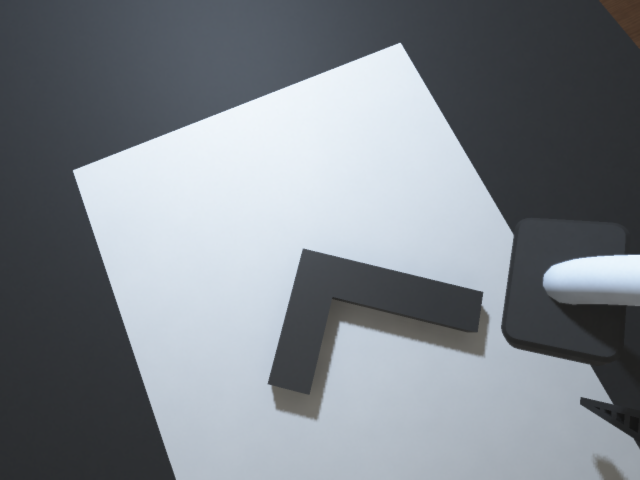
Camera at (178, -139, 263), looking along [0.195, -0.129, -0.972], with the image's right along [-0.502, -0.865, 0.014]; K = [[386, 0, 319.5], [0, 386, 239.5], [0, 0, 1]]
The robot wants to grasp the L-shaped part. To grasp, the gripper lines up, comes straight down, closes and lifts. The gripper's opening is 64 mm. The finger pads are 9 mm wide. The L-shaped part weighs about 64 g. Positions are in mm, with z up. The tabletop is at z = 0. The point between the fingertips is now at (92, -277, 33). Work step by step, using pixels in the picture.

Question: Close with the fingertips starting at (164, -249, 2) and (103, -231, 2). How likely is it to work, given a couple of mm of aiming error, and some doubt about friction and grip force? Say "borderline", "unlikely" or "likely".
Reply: Open fingertips: (463, 268) and (496, 363)
Their height above the table: 2 mm
Way in: clear.
The fingers overlap it by 13 mm from their tips.
They meet a corner or a slope.
That's too steep for friction to hold.
Answer: unlikely
